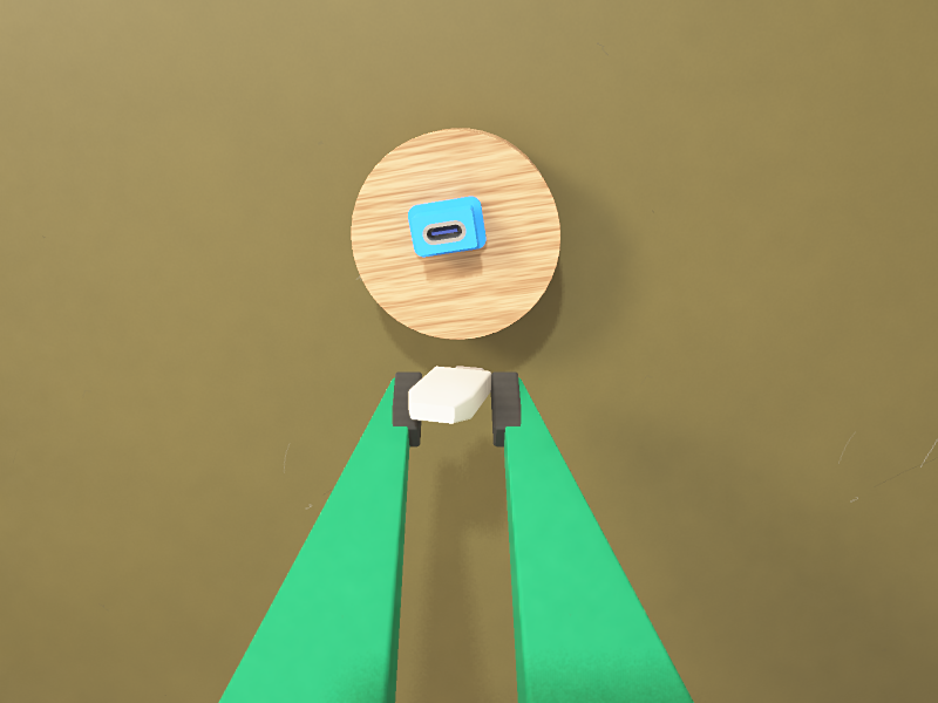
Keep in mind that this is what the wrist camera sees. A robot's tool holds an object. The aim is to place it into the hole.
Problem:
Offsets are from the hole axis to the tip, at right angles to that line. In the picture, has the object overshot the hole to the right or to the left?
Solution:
It has overshot to the right.
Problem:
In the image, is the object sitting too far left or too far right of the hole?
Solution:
Right
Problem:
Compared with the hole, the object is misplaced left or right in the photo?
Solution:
Right
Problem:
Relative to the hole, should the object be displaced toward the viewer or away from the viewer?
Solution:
Toward the viewer
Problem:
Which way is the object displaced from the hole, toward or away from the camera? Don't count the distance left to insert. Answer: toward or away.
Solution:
away
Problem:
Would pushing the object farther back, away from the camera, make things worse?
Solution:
Yes
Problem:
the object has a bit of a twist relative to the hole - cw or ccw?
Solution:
cw
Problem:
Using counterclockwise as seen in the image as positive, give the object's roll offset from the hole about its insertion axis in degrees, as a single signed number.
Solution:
-10
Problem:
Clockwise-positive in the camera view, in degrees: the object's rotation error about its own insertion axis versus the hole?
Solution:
10°
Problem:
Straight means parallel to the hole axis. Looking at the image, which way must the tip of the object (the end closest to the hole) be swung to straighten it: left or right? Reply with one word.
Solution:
left
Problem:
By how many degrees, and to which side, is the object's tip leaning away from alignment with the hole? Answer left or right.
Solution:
12 degrees, right
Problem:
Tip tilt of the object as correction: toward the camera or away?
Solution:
As correction, the tip should be tilted 2° toward the camera.
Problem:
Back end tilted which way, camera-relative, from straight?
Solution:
Toward the camera.
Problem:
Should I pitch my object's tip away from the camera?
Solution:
No.
